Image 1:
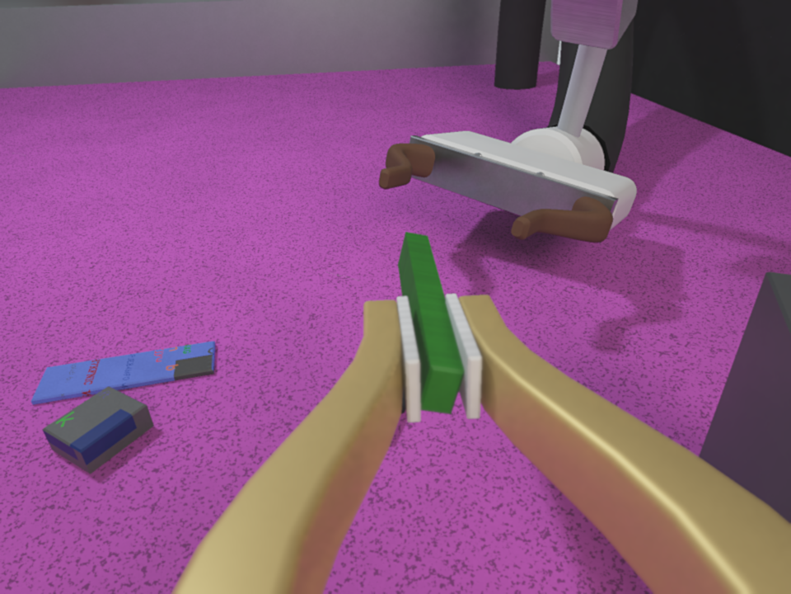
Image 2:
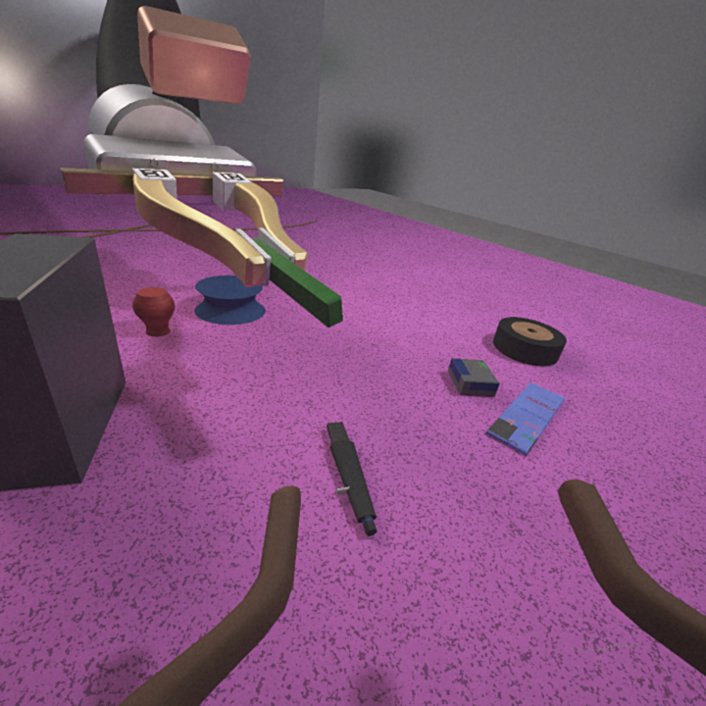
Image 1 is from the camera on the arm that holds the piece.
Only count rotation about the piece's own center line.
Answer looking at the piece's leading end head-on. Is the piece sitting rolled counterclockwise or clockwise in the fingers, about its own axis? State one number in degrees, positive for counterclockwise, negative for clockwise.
+14
